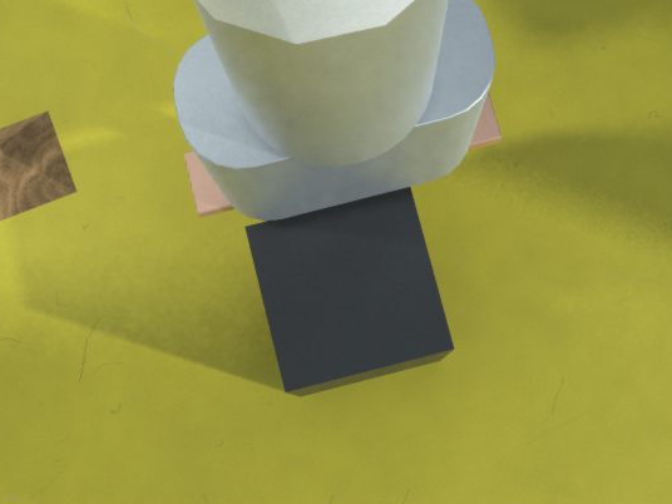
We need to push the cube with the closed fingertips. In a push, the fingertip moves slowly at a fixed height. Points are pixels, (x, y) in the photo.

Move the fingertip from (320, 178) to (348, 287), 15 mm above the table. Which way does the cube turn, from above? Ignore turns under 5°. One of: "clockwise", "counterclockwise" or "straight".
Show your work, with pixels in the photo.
In the photo, it goes mostly down.
The center of mass is at (350, 299). Projected to the push's height, it's at (351, 304).
The push's line passes through the center of mass.
Pushing down, through the center of mass, slides it with almost no turn.
Answer: straight
